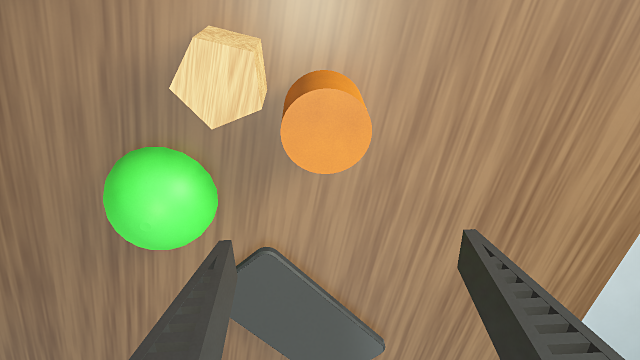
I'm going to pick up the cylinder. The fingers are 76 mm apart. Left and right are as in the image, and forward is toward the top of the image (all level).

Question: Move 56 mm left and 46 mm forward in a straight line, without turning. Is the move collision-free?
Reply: Yes
